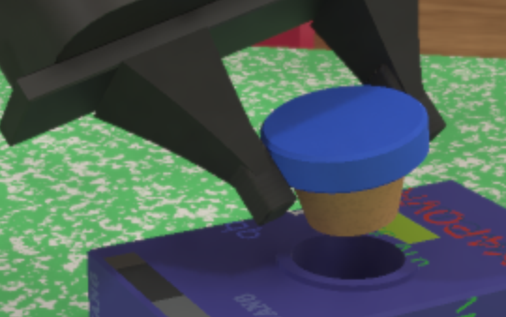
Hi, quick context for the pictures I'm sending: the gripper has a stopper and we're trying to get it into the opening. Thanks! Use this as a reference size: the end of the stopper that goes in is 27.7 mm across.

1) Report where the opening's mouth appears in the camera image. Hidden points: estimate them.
[347, 255]
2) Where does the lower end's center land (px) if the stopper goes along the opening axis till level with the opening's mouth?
[350, 257]
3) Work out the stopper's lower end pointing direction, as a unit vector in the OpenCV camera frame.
[0.13, 0.83, 0.54]
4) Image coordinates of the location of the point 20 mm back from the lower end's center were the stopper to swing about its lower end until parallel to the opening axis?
[356, 132]
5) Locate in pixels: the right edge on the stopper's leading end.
[397, 209]
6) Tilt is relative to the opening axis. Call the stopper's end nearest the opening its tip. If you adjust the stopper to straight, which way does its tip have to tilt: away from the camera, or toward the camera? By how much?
Toward the camera, 7.7 degrees
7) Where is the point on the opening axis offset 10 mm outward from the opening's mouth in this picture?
[349, 217]
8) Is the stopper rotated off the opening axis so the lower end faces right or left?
right
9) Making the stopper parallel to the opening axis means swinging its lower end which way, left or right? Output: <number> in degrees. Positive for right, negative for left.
-7.6
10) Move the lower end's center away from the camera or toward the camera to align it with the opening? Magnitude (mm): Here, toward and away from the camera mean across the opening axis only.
away, 0.9 mm
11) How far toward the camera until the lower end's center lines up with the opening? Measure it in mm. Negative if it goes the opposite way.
-0.9
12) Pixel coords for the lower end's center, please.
[352, 213]
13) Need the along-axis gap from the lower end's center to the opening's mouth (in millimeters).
11.5 mm
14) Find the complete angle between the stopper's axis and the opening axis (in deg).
10.8 deg
